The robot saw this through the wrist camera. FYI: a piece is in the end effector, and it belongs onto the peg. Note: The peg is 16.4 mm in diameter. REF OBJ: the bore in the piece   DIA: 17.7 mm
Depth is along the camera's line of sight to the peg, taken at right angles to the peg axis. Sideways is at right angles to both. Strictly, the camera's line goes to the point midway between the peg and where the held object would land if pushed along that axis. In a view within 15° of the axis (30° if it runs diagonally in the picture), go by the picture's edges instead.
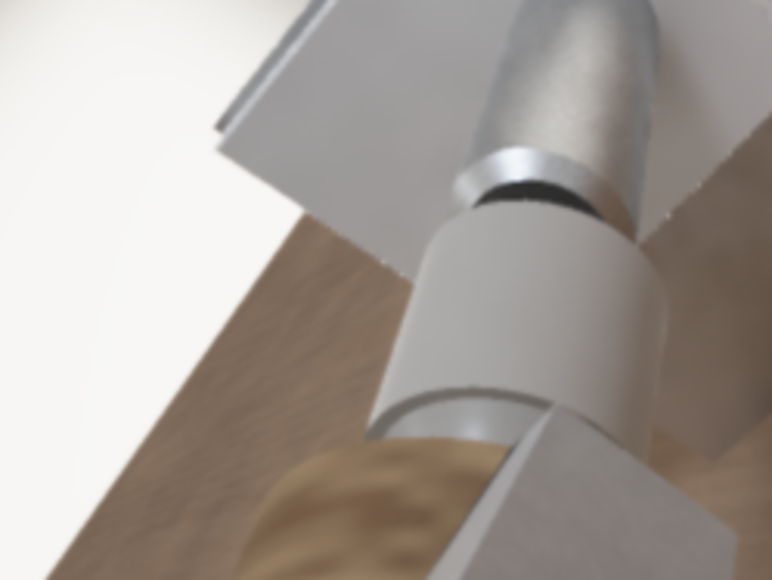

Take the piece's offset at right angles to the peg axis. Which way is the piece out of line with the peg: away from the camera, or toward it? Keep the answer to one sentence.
It is out of line away from the camera.
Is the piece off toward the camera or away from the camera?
away from the camera
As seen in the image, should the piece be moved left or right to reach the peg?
Left
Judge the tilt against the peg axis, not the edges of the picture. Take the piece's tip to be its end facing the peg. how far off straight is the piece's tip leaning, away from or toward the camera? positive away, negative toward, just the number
-11°
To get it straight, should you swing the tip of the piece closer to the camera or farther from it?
farther
